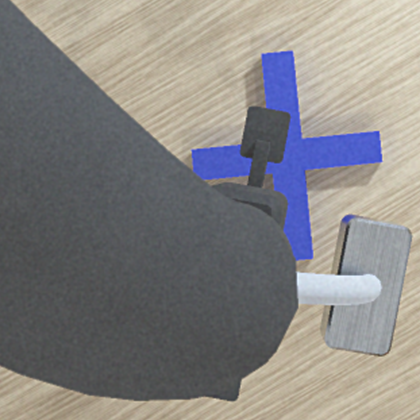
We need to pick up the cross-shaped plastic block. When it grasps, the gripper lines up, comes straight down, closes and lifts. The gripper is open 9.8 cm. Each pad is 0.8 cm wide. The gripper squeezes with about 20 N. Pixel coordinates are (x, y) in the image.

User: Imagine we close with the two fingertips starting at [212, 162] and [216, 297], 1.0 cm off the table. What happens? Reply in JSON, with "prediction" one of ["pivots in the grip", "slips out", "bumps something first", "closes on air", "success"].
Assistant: {"prediction": "bumps something first"}
